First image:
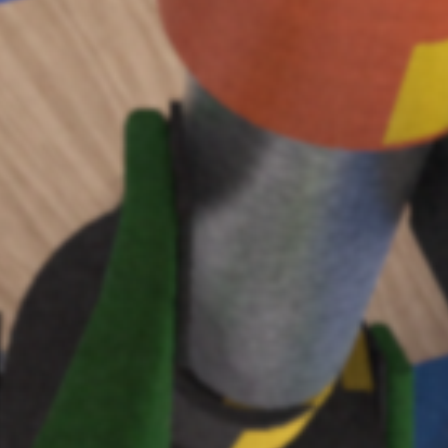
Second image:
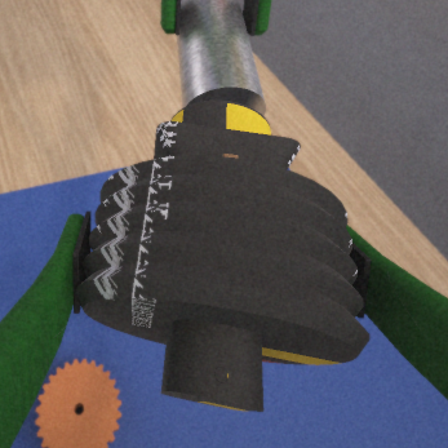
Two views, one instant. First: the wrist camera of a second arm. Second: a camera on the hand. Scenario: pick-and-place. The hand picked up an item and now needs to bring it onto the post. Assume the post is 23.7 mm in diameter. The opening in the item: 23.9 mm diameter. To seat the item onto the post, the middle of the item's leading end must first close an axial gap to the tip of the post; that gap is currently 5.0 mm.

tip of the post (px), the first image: (259, 301)
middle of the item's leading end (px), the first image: (240, 305)
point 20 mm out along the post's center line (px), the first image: (245, 366)
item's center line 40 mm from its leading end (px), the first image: (177, 418)
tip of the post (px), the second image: (223, 113)
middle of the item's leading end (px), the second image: (218, 131)
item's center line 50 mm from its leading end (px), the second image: (209, 330)
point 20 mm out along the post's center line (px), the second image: (234, 175)
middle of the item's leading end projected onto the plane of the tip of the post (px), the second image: (216, 117)
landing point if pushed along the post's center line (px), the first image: (243, 287)

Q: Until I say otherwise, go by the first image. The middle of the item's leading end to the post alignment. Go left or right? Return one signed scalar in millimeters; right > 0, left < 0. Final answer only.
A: 2

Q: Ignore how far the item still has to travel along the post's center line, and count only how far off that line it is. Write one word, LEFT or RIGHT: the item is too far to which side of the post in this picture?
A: LEFT

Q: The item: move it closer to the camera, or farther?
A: Closer

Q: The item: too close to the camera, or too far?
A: Too far

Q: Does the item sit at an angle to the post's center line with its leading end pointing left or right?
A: right

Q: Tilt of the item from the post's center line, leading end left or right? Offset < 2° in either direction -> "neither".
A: right

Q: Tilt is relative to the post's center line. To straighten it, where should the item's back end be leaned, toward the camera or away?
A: It should be leaned away from the camera.

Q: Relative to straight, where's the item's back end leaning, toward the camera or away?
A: It's leaning toward the camera.
